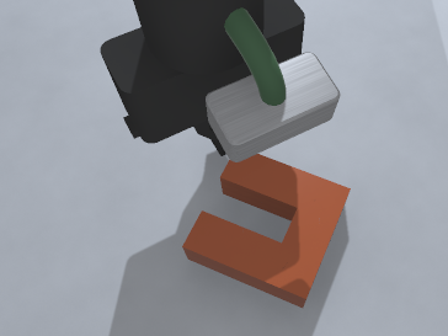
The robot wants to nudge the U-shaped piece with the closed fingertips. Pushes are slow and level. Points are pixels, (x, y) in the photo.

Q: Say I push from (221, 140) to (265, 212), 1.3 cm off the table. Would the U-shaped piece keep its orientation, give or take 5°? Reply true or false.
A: false
